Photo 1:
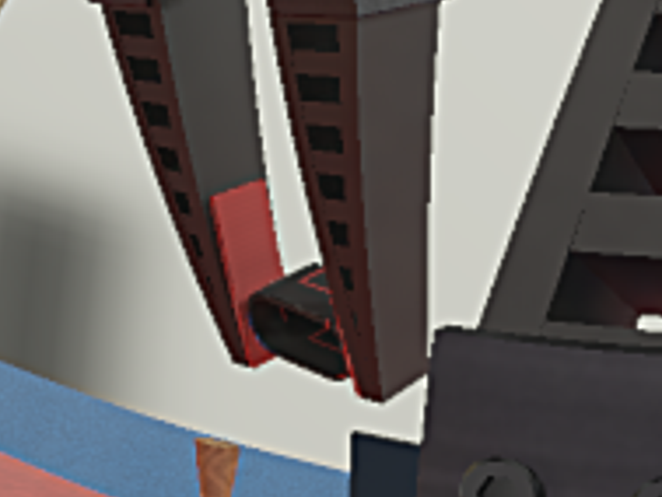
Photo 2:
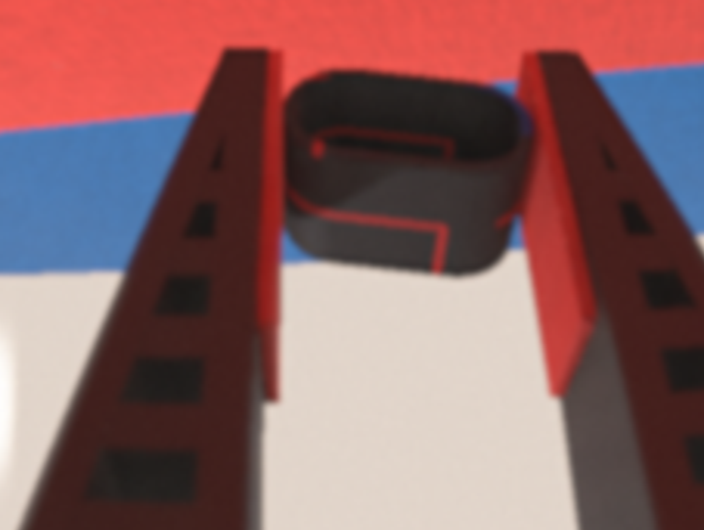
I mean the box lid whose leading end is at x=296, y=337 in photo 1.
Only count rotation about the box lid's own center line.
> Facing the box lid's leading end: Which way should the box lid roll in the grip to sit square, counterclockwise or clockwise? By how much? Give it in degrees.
counterclockwise, 9°
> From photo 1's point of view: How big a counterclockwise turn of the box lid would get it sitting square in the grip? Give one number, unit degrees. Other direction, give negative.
+9
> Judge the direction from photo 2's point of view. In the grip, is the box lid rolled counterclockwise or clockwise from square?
clockwise
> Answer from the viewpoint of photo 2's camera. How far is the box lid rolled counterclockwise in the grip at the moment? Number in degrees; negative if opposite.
-9
